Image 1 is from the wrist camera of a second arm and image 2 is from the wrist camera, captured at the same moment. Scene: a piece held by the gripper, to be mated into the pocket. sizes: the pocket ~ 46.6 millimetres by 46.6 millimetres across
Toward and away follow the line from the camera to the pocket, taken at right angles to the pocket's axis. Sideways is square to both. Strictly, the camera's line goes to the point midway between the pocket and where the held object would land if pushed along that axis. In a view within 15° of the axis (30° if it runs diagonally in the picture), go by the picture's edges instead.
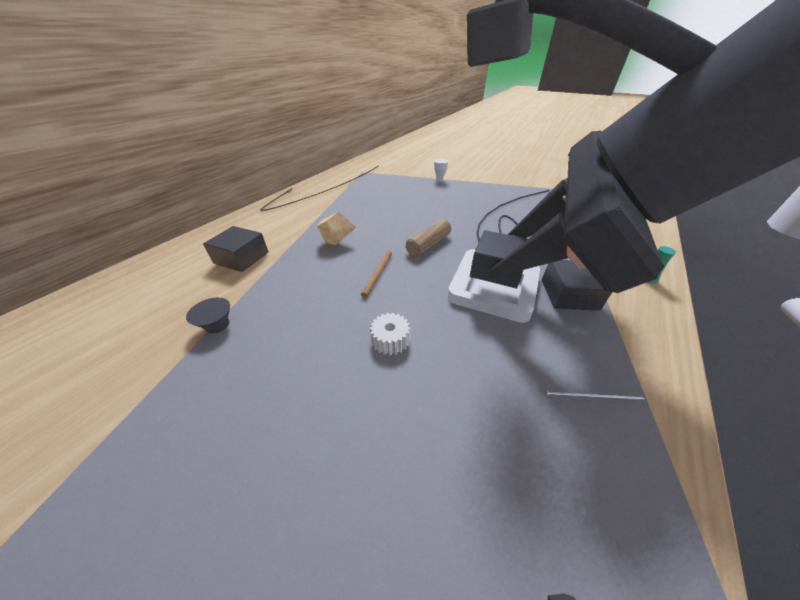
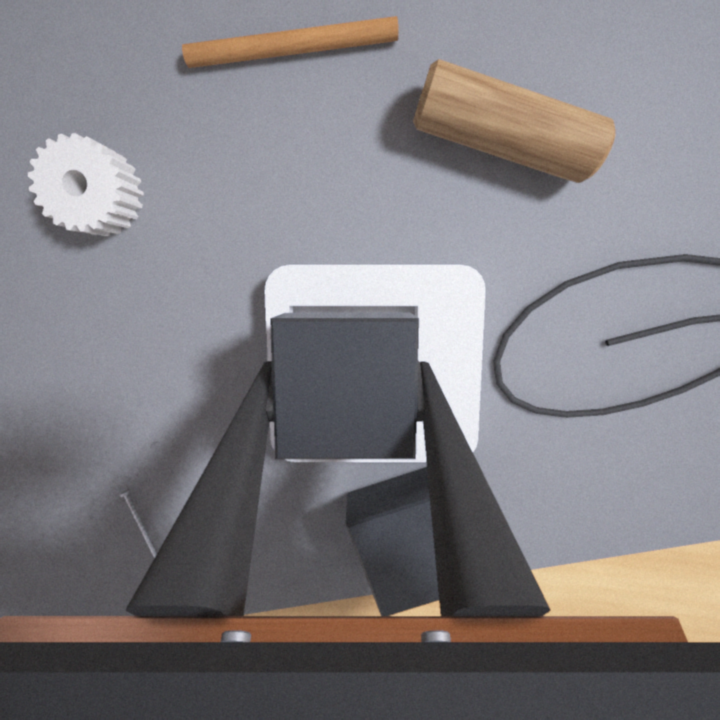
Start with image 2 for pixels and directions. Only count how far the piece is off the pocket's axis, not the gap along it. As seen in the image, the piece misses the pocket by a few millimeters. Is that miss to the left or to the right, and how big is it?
To the left, 1.9 mm

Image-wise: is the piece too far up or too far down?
Too far up

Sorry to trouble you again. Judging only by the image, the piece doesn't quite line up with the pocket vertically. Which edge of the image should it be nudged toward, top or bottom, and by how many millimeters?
Bottom, 1.7 mm

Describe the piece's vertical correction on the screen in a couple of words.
Move it down
